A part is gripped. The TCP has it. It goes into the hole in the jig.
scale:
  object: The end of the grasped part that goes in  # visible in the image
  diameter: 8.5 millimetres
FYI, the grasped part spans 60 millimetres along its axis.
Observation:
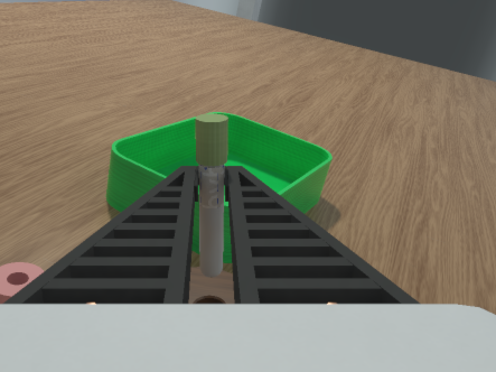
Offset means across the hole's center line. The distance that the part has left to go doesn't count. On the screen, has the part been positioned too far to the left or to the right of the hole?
It has been positioned too far to the right.
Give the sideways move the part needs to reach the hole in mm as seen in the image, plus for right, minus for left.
-1 mm
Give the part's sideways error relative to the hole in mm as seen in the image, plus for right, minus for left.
+1 mm
